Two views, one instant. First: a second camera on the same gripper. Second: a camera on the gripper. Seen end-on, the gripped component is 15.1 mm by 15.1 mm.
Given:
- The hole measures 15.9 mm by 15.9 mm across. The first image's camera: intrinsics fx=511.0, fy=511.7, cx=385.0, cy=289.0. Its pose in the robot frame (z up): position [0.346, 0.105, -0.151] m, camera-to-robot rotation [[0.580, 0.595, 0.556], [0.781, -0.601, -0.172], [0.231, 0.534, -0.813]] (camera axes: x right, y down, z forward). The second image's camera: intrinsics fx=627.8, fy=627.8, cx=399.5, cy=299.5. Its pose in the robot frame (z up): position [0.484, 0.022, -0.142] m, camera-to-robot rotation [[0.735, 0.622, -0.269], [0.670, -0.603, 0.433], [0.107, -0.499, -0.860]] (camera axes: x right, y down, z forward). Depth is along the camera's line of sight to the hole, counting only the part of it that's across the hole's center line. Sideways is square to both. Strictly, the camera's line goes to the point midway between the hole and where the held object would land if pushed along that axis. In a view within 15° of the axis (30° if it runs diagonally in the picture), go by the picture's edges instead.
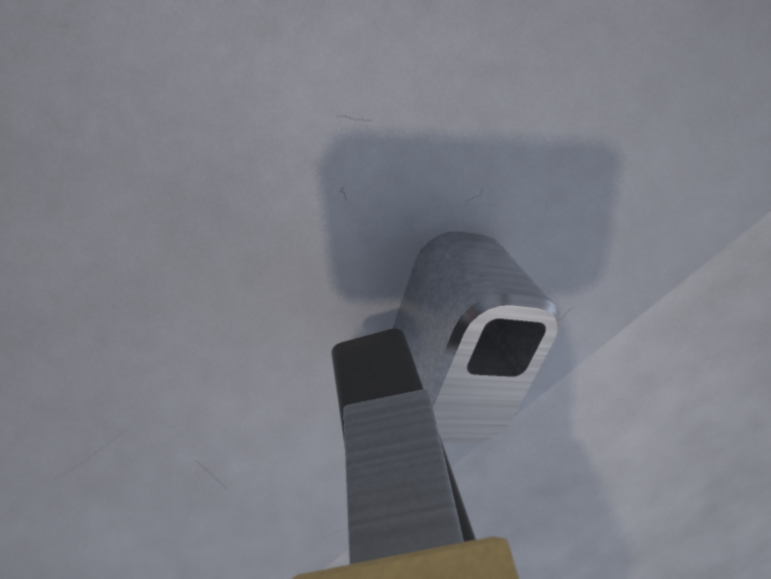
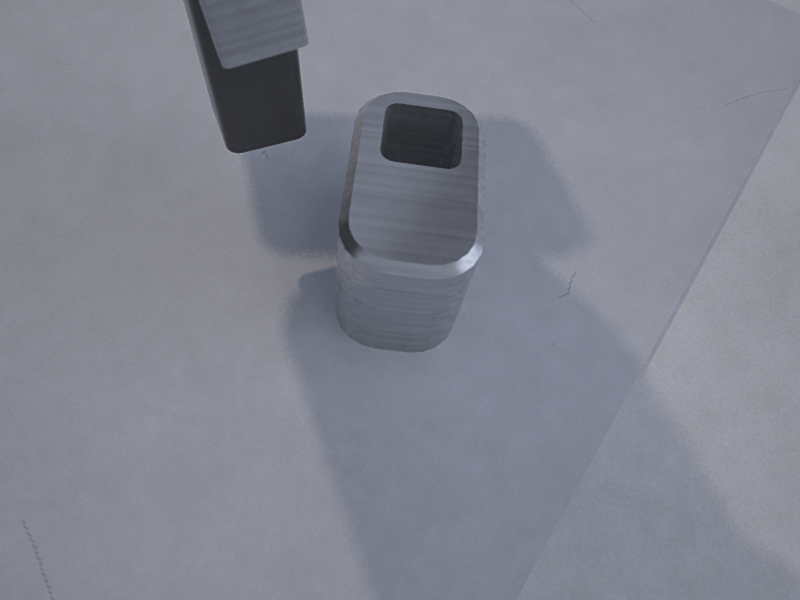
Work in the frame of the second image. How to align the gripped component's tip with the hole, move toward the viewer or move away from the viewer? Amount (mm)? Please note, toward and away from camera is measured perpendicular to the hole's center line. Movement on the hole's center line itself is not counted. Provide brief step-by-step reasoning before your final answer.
The second image: leading end at (259, 117), hole at (422, 135)
The first image: leading end at (373, 363), hole at (506, 349)
Let g be the gap along the axis, d the offset away from the second image's camera, and s the offset to the right in the second image
s ≈ -31.3 mm
In the second image it looks -2.6 mm out along the axis: 0.71 g + 0.69 d + 0.12 s = -2.6
In the first image it looks -11.6 mm out along the axis: 0.74 g - 0.5 d + 0.45 s = -11.6
Solving: g = 2.6 mm, d = -1.1 mm
Answer: away, 1.1 mm

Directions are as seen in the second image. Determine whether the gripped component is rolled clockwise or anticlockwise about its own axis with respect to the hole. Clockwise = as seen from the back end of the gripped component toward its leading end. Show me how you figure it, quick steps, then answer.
Across its leading end, its midline runs from (219, 127) to (298, 108)
Matched to the hole, that would run from (218, 114) to (299, 121)
So it's rolled about 26° anticlockwise
Answer: anticlockwise

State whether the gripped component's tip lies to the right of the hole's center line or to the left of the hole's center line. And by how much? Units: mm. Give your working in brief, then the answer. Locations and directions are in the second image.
Leading end at (259, 117), hole at (422, 135)
Gap along the axis ≈ 2.8 mm
Pushed straight in, it lands at (260, 128)
Its miss has a component of 162.3 px to the left
Scale that way ≈ 5.19 px/mm
Offset = 162.3 / 5.19 = 31.3 mm
Answer: left, 31.3 mm

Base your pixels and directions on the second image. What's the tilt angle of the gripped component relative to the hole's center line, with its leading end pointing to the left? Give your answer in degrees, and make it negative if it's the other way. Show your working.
Leading end at (259, 117)
10 mm back along its center line: (250, 74)
If it were straight, that would be at (254, 74)
The difference has a component of 3.4 px to the left
At about 5.89 px/mm, that's 3.4 / 5.89 = 0.6 mm
Its back end leans asin(0.6 / 10) = 3° that way, so its leading end points to the right
Answer: -3
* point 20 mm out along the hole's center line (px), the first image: (550, 414)
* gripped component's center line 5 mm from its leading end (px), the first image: (377, 380)
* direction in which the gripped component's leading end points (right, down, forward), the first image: [-0.18, -0.53, 0.83]
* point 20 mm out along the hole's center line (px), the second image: (438, 49)
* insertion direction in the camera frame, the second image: [-0.11, 0.50, 0.86]
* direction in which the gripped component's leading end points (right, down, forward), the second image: [-0.05, 0.51, 0.86]
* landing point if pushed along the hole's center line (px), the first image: (370, 355)

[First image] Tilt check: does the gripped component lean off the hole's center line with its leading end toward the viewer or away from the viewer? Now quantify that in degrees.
away, 2°
